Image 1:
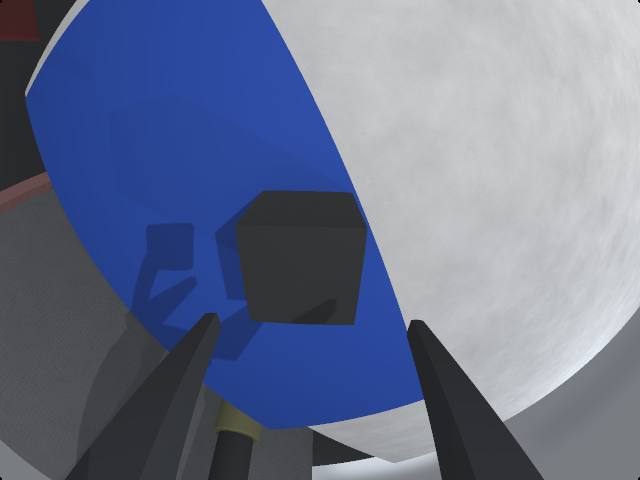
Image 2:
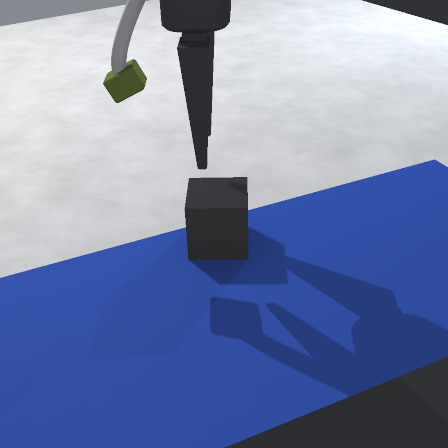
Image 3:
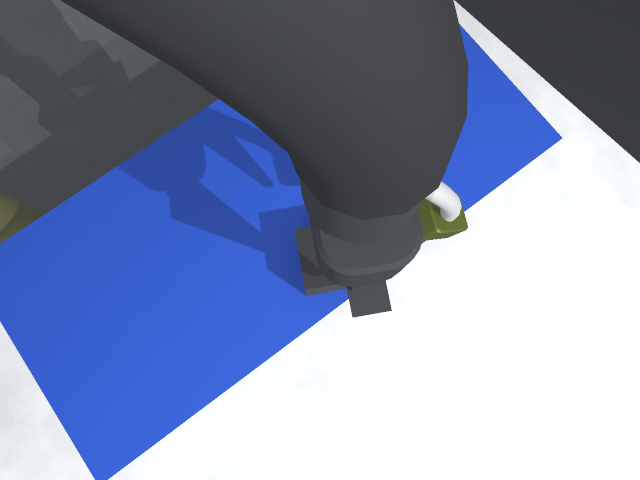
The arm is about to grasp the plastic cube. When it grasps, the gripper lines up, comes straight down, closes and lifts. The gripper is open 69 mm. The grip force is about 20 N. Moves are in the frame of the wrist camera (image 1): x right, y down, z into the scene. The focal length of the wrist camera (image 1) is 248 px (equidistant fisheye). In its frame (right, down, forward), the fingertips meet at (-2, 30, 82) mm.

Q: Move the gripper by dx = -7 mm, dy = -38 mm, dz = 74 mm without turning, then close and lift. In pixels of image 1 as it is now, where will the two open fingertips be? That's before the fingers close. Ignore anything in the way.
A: (252, 225) and (360, 229)

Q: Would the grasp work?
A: Yes.
